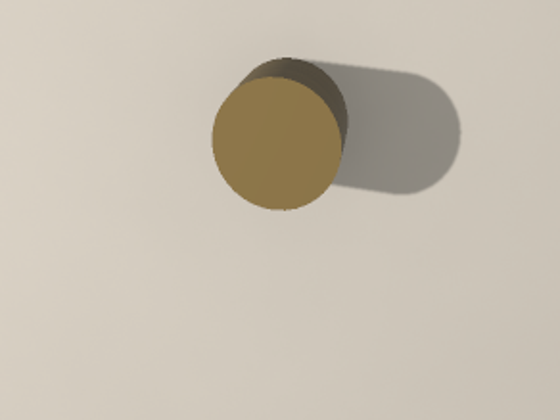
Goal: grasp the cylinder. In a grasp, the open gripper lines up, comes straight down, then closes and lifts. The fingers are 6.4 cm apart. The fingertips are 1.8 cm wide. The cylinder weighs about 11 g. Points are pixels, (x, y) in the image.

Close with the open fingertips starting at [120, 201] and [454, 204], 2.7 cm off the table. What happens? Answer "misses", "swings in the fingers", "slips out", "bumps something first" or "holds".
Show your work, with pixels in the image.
Way in: clear.
Between the pads: nothing. They close 0.2 cm short of it.
Answer: misses
